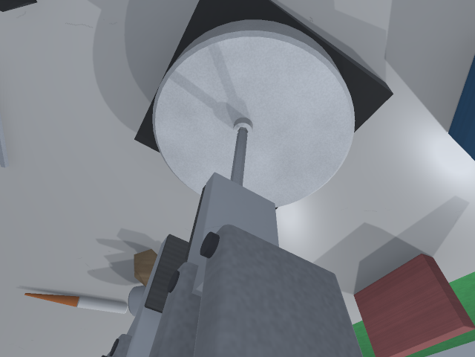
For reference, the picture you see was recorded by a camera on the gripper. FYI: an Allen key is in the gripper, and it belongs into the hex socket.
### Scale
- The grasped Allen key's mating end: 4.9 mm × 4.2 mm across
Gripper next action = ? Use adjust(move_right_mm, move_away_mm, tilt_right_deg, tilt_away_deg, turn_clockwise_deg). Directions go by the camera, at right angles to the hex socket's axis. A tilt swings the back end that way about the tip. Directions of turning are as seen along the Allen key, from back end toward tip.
adjust(0.0, 0.0, 0, 0, 0)

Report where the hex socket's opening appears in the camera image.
(242, 131)

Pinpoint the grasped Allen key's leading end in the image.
(242, 133)

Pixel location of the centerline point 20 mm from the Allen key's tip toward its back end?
(239, 158)

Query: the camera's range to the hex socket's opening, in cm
14.6 cm

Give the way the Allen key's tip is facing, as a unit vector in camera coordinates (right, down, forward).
[0.07, -0.62, 0.78]

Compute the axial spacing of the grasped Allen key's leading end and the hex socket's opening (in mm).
2

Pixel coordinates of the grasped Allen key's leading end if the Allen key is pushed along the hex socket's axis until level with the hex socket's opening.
(242, 131)
